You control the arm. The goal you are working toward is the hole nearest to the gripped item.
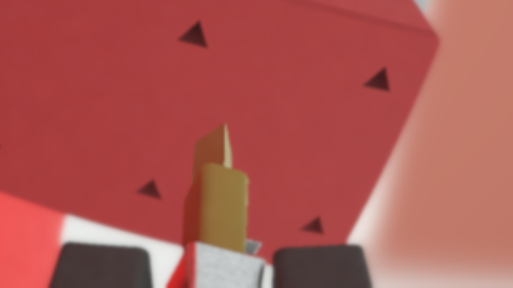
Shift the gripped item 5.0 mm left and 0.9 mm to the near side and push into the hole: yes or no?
No. Swing the gripped item's rear end 2° left, pivoting on its leading end. Turn it 6° counterclockwise, as seen from its rear end. Then make that move, and slide it straight in.
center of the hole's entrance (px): (194, 36)
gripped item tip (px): (217, 138)
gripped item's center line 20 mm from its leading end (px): (212, 263)
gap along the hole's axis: 25.0 mm
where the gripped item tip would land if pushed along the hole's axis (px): (226, 47)
